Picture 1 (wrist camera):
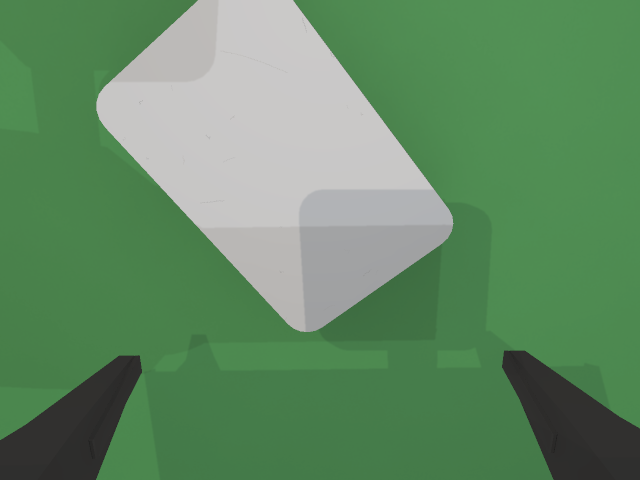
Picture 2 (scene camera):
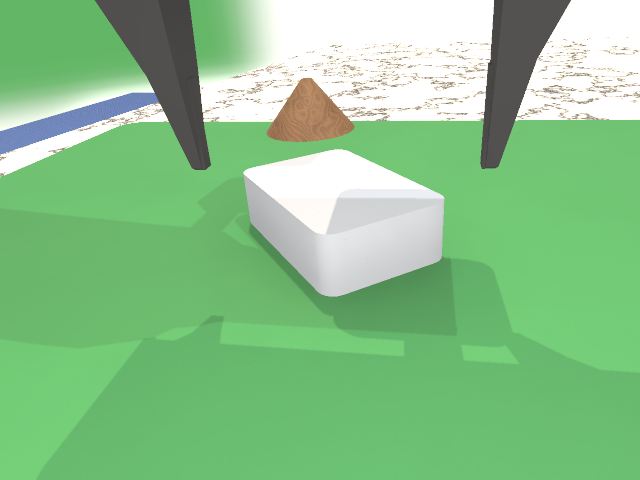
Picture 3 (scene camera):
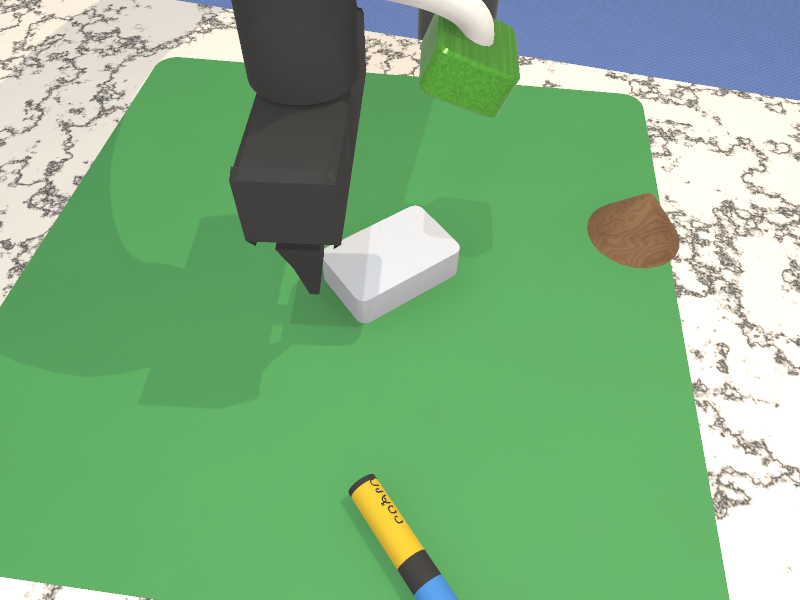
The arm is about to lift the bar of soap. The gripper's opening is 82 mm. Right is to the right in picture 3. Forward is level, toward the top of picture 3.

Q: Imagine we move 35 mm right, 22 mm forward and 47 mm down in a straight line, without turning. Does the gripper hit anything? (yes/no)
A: yes
